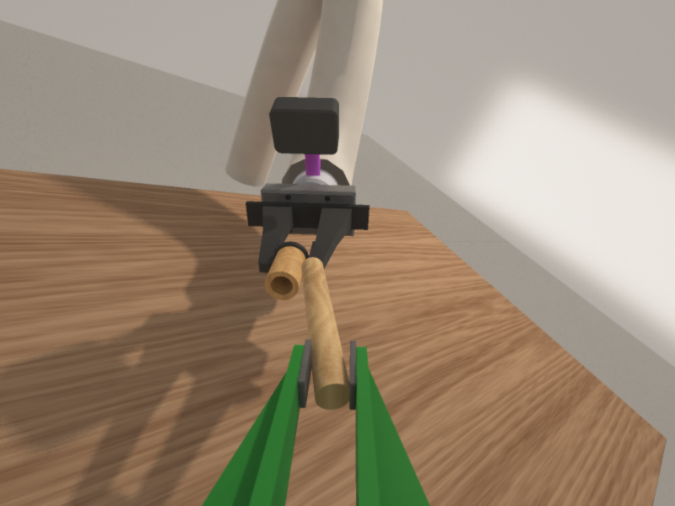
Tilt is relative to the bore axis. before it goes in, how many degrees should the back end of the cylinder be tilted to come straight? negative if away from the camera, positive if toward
-4°
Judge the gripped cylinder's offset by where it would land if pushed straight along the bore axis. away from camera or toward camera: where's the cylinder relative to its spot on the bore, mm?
toward camera, 22 mm
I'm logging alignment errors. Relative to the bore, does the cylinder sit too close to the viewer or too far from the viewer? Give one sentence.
It sits too close to the viewer.
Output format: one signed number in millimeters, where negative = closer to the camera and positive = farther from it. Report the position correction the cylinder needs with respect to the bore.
22
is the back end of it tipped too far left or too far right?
right
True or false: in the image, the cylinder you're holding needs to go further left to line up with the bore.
True
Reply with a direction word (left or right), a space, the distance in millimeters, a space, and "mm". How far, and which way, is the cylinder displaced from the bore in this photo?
right 13 mm
